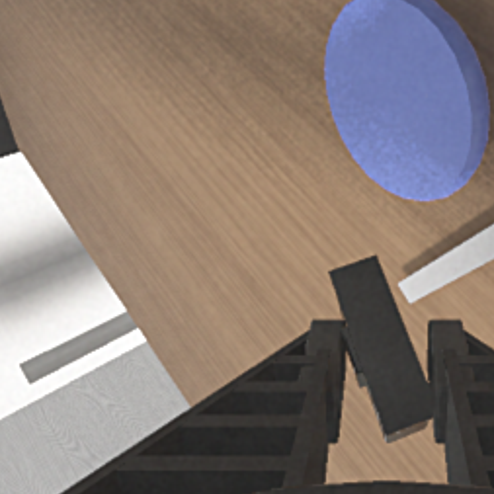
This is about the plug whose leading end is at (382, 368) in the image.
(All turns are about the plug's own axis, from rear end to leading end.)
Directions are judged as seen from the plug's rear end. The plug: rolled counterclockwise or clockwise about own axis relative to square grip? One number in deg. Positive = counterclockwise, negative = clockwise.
21
